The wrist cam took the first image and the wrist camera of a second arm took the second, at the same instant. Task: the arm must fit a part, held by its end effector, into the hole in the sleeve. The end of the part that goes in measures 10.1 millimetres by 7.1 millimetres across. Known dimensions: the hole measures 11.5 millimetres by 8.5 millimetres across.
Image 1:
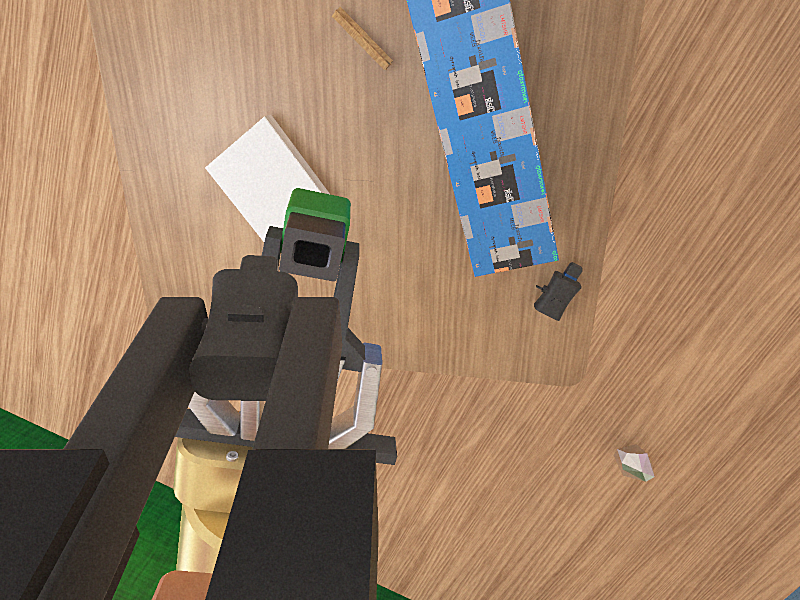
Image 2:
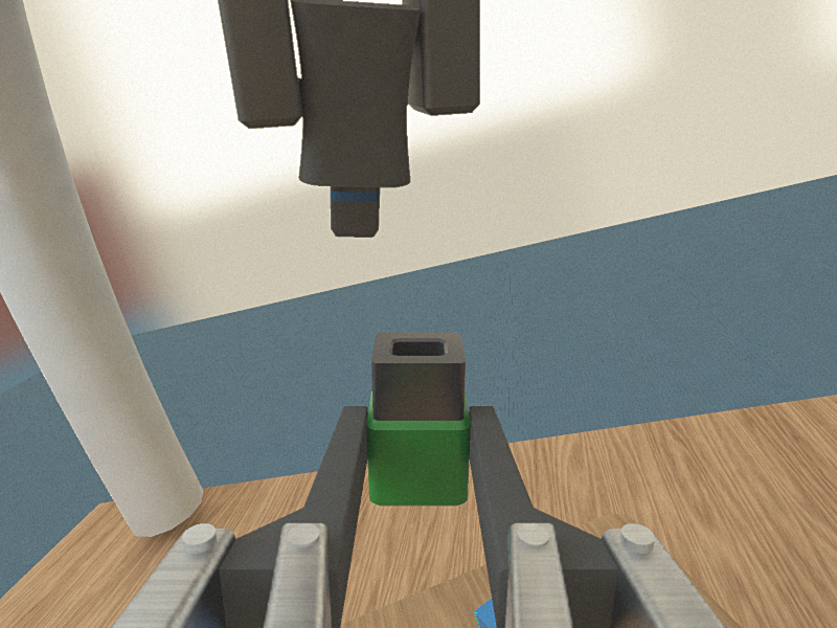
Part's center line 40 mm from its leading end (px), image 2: [355, 24]

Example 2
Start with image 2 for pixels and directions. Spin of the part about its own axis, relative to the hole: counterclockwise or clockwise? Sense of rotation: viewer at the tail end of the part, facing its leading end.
Counterclockwise

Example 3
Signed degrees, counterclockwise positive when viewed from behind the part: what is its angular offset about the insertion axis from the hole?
+7
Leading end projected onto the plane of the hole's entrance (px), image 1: [272, 230]

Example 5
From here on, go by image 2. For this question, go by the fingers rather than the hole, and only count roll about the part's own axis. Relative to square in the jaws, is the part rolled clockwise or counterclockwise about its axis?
Clockwise
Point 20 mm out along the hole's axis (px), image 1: [306, 283]
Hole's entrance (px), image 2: [418, 346]

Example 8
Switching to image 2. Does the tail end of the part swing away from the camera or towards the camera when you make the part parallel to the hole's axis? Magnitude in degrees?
Away, 11 degrees

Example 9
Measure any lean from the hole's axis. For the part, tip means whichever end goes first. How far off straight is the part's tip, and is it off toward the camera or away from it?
11°, away from the camera
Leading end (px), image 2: [354, 231]
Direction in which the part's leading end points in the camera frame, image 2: [-0.06, 0.85, 0.52]

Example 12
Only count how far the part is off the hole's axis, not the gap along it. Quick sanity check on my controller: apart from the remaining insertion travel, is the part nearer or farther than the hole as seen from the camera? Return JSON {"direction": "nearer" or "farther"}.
{"direction": "farther"}

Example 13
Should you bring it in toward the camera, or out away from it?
In toward the camera
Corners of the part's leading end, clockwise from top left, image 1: [245, 254], [275, 256], [276, 272], [246, 270]
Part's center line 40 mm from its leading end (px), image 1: [242, 368]
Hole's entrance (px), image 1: [311, 255]
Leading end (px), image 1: [261, 263]
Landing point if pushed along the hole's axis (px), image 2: [358, 336]

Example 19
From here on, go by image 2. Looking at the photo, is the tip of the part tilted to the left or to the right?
To the left.

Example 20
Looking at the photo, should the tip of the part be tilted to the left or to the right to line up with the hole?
To the right.
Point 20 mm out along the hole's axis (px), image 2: [418, 259]

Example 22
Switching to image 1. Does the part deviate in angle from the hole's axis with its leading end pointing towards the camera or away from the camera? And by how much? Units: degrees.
Towards, 11 degrees

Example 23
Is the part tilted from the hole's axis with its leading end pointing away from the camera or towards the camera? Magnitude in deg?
Towards, 11 degrees
